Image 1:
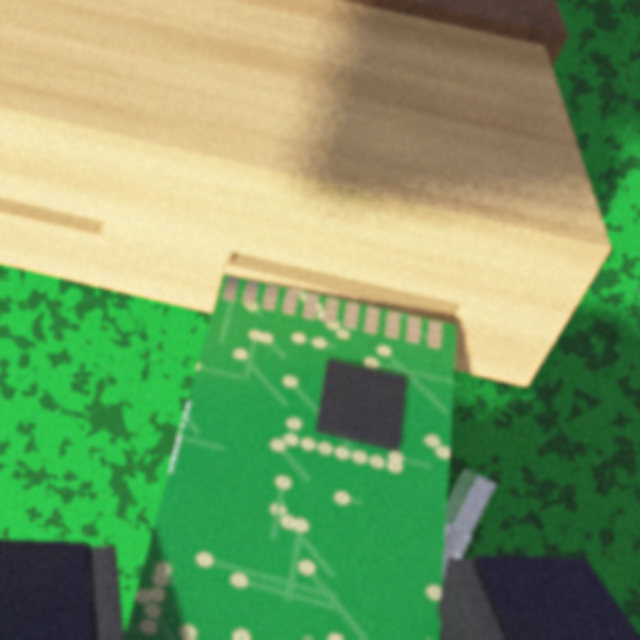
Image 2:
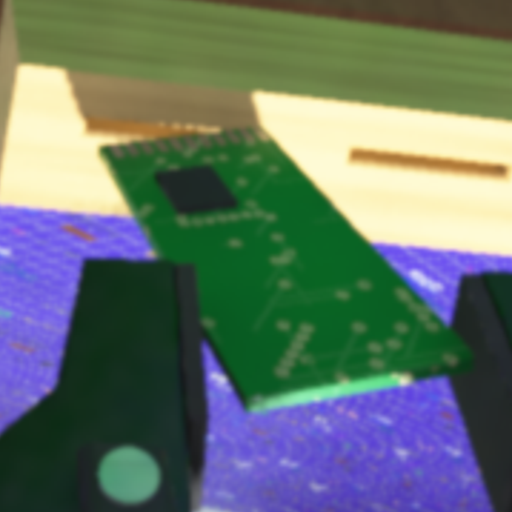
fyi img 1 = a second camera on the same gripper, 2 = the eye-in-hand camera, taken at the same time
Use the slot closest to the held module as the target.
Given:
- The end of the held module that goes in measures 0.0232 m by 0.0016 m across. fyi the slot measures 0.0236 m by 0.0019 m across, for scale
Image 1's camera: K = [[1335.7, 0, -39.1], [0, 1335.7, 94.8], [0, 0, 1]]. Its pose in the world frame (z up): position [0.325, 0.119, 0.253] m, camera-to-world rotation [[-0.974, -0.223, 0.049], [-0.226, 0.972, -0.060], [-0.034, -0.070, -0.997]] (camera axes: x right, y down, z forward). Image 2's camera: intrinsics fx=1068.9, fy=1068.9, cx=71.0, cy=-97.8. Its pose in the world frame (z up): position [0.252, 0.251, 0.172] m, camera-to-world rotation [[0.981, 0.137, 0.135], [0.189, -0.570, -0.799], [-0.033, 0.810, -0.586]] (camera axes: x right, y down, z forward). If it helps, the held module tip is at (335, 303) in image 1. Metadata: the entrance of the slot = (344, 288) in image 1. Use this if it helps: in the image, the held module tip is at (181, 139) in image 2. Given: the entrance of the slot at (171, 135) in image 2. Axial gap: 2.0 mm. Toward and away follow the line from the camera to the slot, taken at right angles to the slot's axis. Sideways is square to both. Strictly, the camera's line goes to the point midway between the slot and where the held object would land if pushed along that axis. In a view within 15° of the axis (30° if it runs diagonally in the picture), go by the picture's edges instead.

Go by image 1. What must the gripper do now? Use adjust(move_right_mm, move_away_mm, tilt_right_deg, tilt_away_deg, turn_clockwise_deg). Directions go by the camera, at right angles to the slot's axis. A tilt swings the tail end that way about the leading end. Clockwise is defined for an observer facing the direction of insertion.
adjust(0.9, -0.1, 9, 3, 9)
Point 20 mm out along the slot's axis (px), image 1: (357, 440)
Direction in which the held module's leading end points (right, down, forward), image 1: [0.33, -0.54, 0.78]
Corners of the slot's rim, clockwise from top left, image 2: (86, 118), (257, 137), (254, 150), (84, 132)
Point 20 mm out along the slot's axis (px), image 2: (204, 214)
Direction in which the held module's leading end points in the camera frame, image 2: [-0.25, -0.26, 0.93]
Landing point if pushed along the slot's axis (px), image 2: (178, 133)
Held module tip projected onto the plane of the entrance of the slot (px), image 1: (334, 289)
